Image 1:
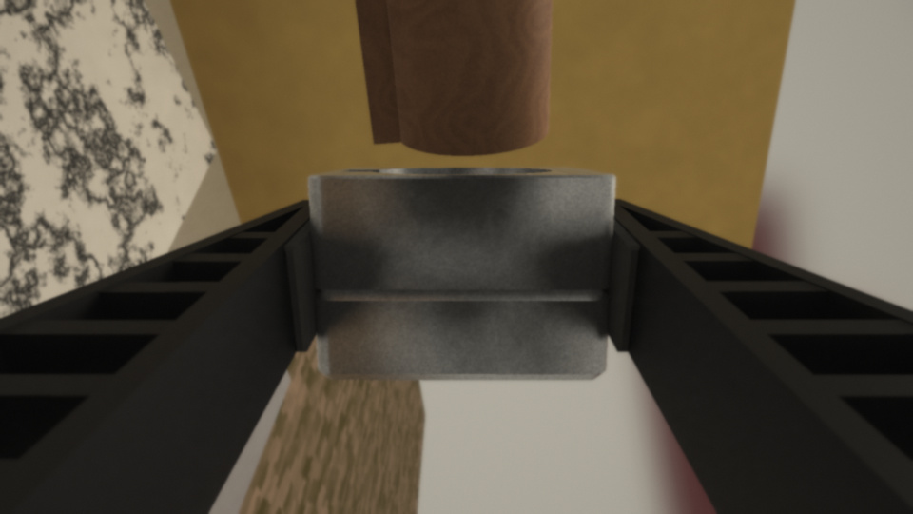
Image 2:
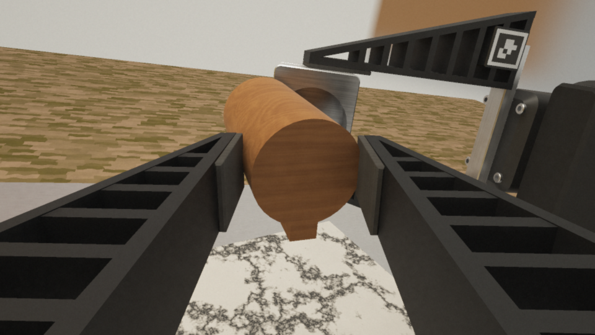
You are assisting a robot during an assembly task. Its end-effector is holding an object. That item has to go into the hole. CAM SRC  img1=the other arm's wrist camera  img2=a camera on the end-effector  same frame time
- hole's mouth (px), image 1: (461, 170)
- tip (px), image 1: (473, 130)
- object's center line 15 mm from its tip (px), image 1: (470, 54)
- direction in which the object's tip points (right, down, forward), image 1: [0.05, 0.87, 0.49]
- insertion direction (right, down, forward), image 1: [0.00, 0.98, 0.19]
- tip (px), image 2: (262, 115)
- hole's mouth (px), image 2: (310, 124)
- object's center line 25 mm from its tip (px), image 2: (277, 135)
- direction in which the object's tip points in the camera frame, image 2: [-0.30, -0.39, 0.87]
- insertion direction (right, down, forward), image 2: [0.01, -0.32, 0.95]
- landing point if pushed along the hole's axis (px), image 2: (263, 112)
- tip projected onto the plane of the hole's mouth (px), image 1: (473, 166)
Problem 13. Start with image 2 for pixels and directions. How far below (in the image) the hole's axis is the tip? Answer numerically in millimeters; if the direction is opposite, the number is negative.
-5
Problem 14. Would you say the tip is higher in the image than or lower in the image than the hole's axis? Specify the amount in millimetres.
5 mm higher
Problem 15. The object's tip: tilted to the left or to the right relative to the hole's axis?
left
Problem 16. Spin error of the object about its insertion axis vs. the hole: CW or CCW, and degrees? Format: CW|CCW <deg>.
CCW 4
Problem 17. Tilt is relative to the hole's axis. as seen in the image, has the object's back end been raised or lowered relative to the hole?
it's been lowered.
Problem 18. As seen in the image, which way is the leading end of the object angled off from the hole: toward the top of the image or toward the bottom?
top
